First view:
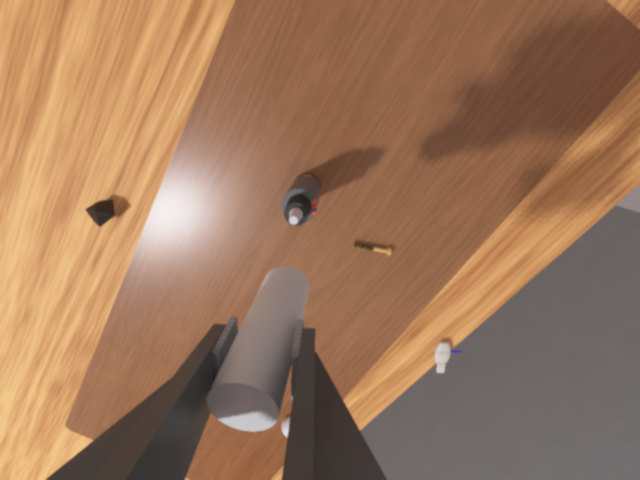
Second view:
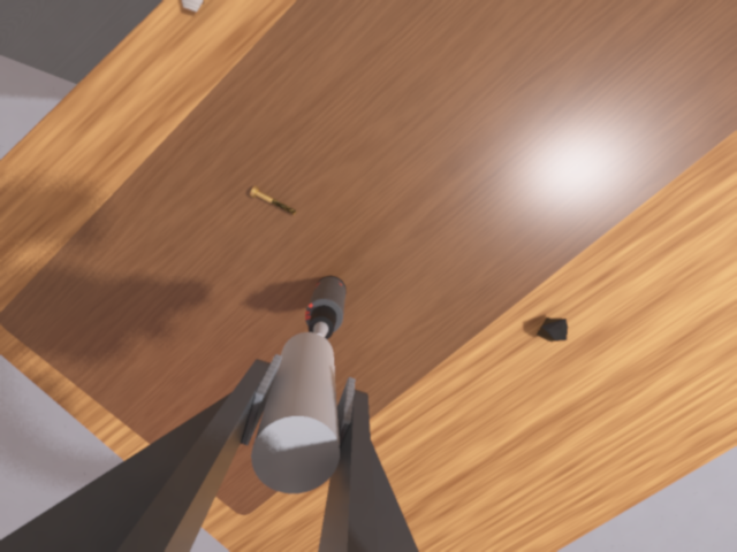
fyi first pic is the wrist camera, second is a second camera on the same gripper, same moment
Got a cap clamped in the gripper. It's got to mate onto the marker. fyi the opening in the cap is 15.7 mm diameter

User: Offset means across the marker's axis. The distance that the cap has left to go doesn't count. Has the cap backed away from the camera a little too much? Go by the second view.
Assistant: No
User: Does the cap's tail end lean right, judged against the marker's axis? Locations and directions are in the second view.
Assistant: yes
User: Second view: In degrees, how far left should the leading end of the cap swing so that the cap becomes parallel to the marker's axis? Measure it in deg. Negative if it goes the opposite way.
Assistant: -4.0
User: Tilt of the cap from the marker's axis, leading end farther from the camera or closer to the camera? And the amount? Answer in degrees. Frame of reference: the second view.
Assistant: 4.8° farther
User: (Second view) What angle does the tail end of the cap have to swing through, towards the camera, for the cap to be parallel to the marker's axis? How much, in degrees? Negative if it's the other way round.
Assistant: -4.8
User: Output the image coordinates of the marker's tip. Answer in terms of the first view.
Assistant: (293, 220)
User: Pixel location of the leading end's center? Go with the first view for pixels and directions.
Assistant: (286, 285)
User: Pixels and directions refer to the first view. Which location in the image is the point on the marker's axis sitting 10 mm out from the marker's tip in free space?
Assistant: (290, 227)
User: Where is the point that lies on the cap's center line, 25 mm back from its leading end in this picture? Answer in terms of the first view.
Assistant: (270, 330)
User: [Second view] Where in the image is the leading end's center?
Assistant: (307, 356)
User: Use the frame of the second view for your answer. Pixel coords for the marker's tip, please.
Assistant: (318, 337)
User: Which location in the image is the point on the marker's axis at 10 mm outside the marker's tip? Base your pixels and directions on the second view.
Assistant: (316, 346)
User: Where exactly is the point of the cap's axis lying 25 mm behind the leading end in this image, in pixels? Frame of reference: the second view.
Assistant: (303, 392)
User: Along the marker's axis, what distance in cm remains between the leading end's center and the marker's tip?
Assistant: 4.44 cm
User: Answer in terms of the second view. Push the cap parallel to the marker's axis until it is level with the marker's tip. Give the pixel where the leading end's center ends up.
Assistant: (320, 313)
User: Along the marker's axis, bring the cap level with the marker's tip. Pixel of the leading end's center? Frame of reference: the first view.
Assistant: (299, 242)
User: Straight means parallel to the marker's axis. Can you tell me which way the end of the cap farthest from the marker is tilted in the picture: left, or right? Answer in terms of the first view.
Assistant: Left
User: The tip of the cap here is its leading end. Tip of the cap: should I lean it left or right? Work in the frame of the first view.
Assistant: Left.
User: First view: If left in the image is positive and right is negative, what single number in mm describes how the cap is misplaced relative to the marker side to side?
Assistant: -6.4 mm
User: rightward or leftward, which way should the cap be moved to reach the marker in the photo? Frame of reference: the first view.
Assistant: leftward
